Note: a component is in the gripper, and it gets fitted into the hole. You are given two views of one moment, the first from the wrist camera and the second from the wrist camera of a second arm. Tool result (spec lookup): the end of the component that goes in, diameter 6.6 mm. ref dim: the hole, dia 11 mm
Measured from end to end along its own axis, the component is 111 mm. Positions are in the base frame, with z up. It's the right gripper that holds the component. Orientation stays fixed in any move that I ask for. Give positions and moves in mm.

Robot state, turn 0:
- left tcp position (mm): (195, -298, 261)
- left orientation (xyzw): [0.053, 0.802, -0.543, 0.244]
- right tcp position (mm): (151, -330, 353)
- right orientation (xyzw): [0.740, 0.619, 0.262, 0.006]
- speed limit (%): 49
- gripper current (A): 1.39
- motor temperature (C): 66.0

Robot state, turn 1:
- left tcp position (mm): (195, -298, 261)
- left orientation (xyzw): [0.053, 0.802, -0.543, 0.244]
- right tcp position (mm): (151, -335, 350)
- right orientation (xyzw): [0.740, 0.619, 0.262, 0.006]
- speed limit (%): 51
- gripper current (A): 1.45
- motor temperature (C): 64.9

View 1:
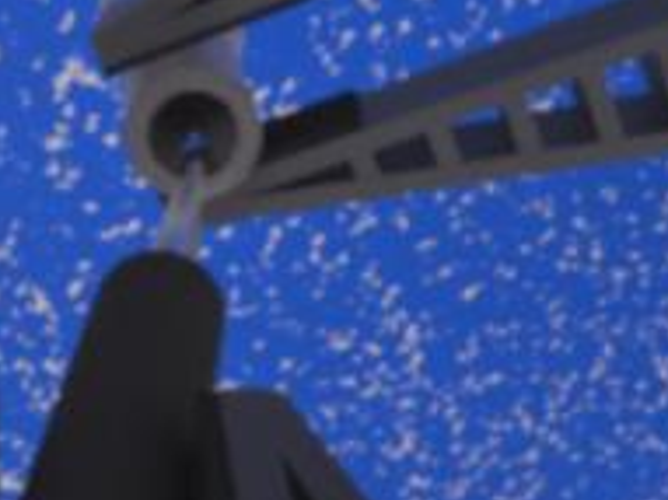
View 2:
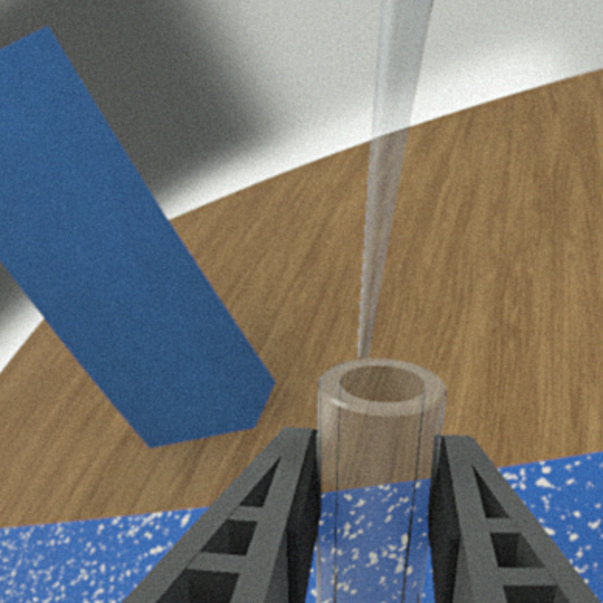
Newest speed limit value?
51%
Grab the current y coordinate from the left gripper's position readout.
-298 mm
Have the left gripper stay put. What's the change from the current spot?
(0, 0, 0)
